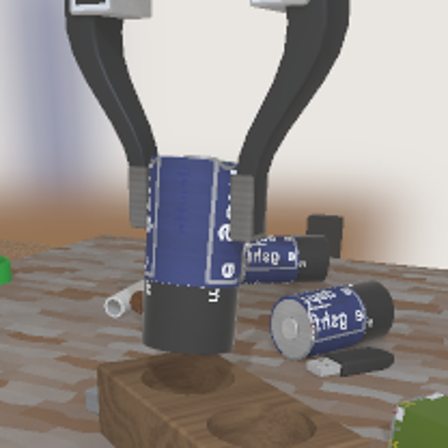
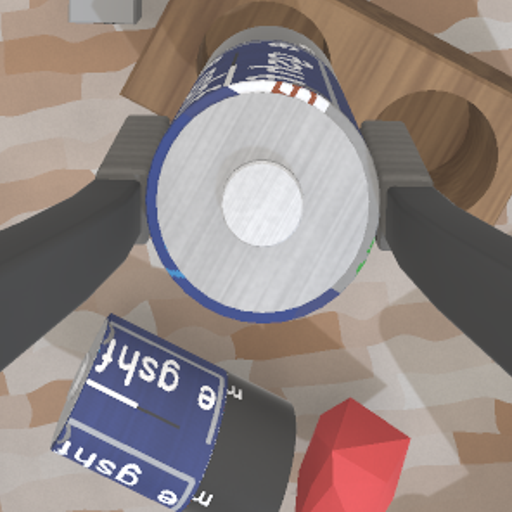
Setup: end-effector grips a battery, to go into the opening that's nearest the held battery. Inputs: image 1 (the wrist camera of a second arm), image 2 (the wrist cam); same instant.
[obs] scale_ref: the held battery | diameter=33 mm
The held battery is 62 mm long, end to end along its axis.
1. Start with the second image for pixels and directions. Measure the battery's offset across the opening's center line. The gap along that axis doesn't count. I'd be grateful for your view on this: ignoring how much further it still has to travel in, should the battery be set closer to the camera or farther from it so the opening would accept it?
closer
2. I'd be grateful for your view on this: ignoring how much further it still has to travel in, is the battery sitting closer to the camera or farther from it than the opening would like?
farther
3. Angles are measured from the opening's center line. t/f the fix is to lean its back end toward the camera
false
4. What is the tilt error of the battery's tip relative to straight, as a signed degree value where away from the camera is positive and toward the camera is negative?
+8°
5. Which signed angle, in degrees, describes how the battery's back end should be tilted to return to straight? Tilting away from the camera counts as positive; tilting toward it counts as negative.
+8°
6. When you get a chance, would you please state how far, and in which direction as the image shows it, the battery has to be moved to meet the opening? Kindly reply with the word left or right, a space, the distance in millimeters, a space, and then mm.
left 1.3 mm
